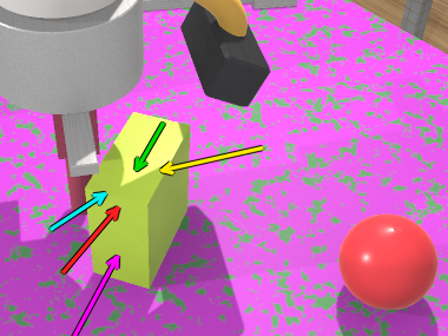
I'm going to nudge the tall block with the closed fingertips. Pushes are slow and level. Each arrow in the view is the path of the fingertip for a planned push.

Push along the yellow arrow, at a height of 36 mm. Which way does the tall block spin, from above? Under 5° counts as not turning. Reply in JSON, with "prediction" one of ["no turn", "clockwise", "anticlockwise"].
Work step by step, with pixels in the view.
The push goes from (261, 148) to (162, 170).
In the view, it goes mostly left.
The center of mass is at (141, 199). Projected to the push's height, it's at (141, 192).
The push's line passes above the center of mass.
Pushing left, above the center of mass, turns it counterclockwise.
Answer: {"prediction": "anticlockwise"}
